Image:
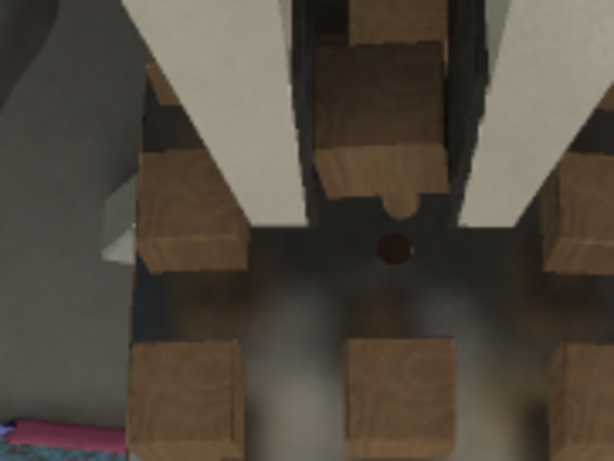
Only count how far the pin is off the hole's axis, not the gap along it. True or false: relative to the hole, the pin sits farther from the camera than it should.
False
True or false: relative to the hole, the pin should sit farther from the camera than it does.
True
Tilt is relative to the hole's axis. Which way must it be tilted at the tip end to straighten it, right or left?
left
